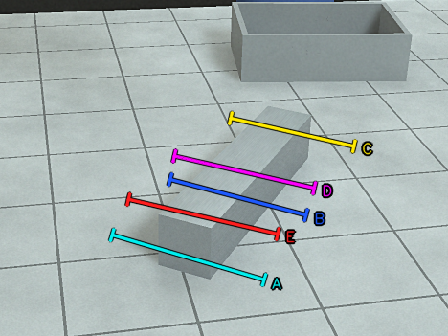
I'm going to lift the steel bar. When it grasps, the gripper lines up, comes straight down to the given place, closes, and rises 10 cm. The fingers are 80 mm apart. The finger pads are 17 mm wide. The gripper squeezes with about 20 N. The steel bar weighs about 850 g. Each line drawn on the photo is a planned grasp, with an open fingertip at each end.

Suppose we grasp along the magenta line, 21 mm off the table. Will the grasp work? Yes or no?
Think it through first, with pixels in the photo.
Open fingertips: [174, 156] and [314, 188]
Way in: clear.
The fingers overlap it by 7 mm from their tips.
Width at the pads: 27 mm
Once gripped, the pads press on it head-on.
Weight: about 850 g
Center of mass: [242, 182], 1 mm horizontally from the middle of where it's gripped
The pads can hold that.
Answer: Yes
